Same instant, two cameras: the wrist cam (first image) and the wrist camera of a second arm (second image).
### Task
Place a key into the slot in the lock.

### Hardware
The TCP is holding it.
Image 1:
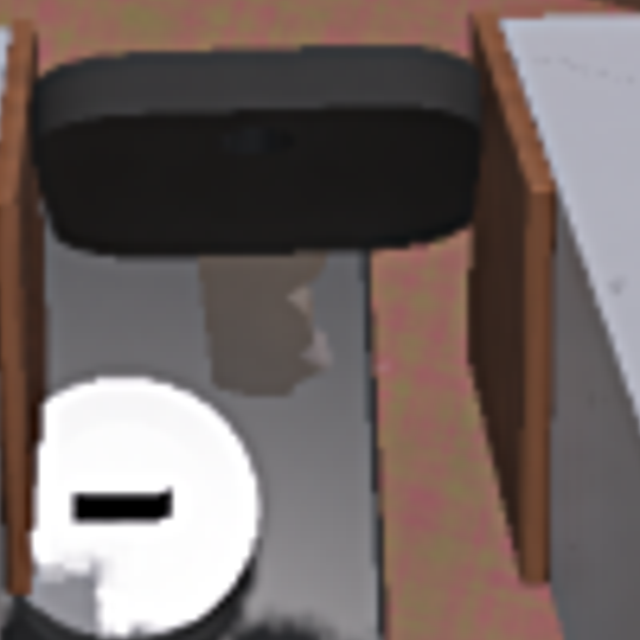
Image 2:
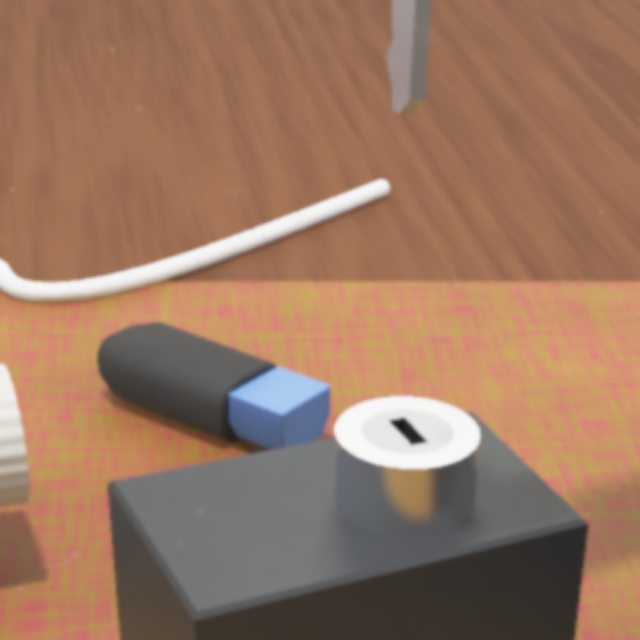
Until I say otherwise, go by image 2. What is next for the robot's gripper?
Move the key 2.4 mm to the right and 11.1 mm toward the viewer. Then slide it straight in.
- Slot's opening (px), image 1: [123, 506]
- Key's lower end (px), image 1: [272, 380]
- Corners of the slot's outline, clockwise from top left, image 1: [71, 490], [174, 487], [175, 523], [71, 525]
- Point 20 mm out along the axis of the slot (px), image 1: [117, 441]
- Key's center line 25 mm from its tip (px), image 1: [265, 266]
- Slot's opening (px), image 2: [408, 431]
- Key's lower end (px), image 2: [403, 110]
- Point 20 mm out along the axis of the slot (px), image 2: [413, 308]
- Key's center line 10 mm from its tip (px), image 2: [407, 39]
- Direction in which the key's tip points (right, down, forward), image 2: [-0.14, 0.81, 0.56]
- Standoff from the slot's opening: 44.8 mm
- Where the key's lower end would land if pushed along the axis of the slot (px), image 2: [393, 395]
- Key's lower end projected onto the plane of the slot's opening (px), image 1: [260, 537]

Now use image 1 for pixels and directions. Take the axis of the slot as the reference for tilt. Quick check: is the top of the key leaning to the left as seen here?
Yes.
